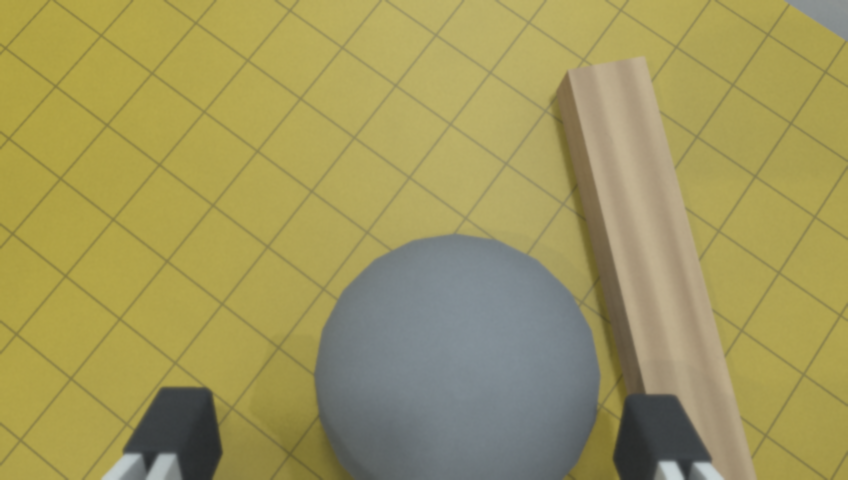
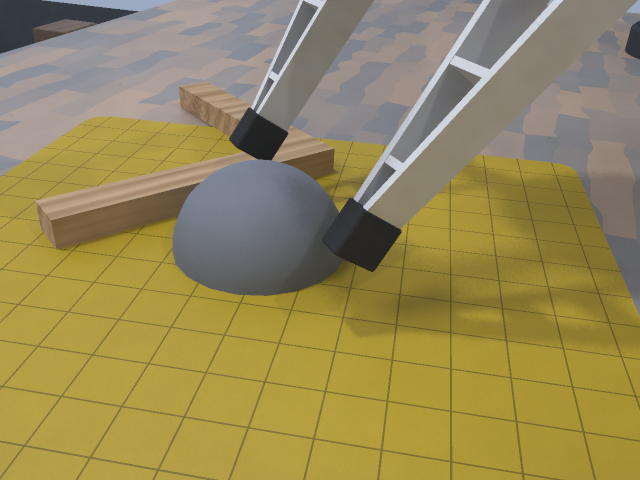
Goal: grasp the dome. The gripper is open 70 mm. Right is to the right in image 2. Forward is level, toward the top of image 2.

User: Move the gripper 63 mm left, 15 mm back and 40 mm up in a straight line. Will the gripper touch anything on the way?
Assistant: No.
